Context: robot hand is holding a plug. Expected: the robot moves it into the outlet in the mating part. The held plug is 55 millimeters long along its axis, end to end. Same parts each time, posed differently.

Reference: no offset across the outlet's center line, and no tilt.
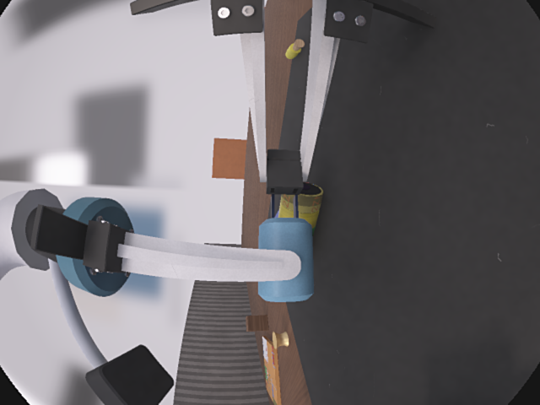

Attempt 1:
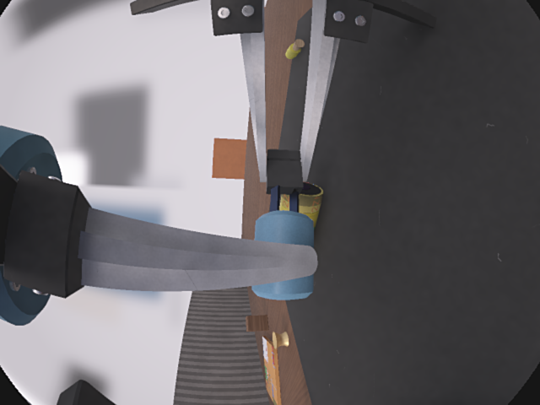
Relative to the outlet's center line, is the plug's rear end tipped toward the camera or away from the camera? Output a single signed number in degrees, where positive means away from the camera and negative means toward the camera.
-1
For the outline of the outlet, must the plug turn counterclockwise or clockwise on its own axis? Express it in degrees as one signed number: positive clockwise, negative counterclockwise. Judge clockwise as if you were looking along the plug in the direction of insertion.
-30
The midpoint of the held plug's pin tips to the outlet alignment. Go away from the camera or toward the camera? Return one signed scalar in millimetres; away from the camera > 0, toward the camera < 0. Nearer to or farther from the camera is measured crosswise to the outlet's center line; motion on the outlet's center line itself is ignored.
4.6
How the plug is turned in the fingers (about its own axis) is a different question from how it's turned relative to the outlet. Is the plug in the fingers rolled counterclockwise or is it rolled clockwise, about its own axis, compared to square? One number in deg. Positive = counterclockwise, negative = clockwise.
5
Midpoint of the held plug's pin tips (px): (285, 189)
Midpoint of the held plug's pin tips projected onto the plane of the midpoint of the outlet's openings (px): (285, 187)

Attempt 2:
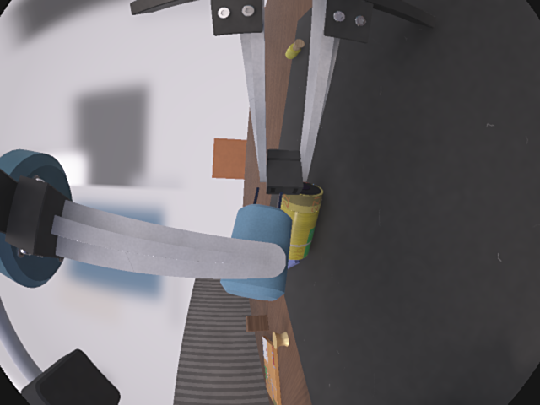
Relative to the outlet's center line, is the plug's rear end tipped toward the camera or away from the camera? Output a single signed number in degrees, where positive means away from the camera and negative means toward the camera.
-15
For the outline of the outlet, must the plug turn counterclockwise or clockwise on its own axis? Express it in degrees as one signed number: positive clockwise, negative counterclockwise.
-4
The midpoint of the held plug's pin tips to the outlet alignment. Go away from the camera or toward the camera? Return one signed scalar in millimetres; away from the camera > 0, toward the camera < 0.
2.5
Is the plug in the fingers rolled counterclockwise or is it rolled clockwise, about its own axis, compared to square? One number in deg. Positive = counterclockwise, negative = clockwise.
18
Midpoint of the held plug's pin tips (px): (269, 192)
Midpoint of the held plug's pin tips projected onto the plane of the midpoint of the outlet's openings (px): (269, 189)

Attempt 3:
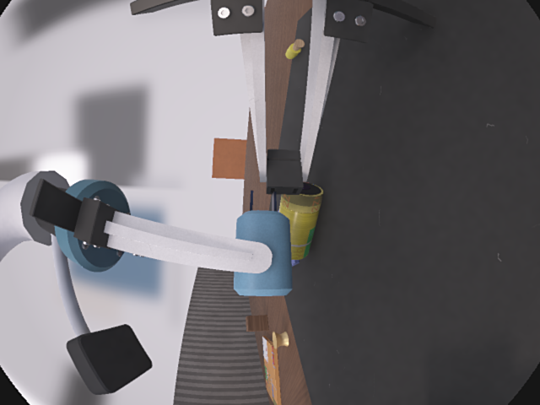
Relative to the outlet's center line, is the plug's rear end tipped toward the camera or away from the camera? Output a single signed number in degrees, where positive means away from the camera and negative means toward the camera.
-7
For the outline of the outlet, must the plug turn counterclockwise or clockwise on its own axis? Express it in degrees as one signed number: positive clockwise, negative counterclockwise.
-4
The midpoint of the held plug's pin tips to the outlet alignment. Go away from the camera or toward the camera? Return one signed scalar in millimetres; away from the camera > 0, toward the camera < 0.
-0.7
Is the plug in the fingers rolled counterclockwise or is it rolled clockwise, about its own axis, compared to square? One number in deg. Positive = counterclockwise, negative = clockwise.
-8
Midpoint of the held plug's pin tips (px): (263, 193)
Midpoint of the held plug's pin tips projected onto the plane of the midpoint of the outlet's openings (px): (263, 191)

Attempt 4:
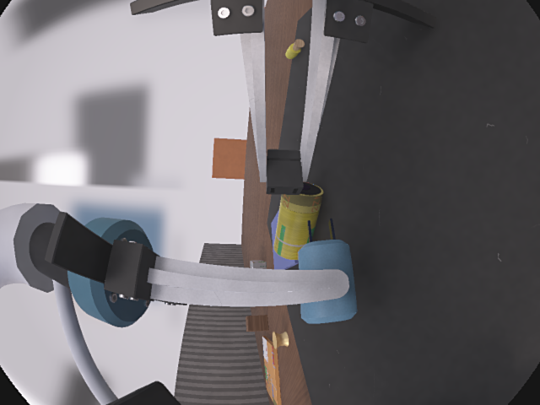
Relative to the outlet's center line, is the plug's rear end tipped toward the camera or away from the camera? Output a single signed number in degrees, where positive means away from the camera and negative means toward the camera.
-11
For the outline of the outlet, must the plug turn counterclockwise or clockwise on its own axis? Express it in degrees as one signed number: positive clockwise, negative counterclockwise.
11
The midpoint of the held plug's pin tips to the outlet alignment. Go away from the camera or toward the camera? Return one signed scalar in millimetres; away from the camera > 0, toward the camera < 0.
-9.0
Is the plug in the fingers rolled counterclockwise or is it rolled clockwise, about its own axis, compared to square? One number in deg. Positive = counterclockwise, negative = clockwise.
11
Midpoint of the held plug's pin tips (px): (319, 221)
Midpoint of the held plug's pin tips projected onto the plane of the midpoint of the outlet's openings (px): (317, 194)

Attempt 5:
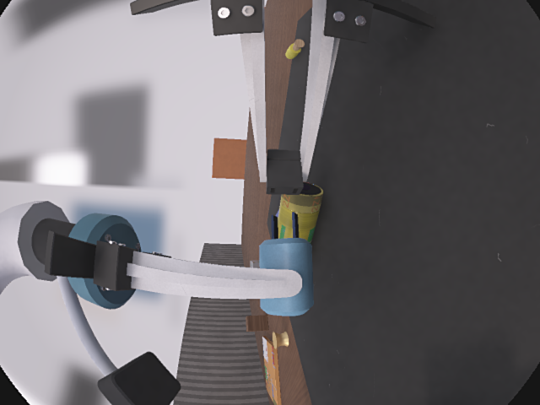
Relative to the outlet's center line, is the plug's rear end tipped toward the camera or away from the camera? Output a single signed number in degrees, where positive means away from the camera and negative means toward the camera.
2
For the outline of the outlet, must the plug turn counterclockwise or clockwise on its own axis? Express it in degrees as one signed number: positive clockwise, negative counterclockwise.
29
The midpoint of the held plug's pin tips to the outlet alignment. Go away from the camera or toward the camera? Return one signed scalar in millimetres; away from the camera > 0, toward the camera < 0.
-6.9
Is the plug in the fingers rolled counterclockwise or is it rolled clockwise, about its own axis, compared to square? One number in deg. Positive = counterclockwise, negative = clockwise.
30
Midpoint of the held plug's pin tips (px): (284, 214)
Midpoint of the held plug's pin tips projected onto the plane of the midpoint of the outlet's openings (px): (284, 195)

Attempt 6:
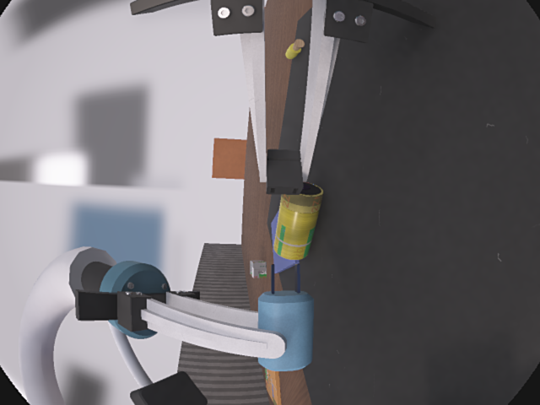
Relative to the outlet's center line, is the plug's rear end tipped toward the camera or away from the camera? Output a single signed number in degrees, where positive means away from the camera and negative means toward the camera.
0
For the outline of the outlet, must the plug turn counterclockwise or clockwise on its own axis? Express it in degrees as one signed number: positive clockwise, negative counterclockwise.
0
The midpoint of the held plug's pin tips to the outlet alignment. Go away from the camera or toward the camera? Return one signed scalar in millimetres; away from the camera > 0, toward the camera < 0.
-0.1
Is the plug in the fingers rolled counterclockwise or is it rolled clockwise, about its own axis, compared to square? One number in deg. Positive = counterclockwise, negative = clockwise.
-21
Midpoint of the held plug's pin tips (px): (285, 264)
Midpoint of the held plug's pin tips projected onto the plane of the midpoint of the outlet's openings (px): (284, 190)
